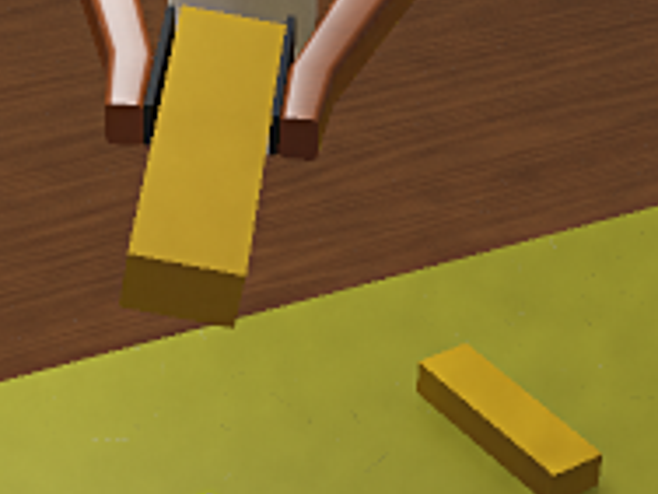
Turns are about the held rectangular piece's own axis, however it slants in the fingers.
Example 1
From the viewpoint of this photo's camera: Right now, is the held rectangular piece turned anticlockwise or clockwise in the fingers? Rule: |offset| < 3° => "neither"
Clockwise
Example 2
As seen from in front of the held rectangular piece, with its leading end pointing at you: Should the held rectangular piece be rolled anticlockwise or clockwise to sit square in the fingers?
Anticlockwise
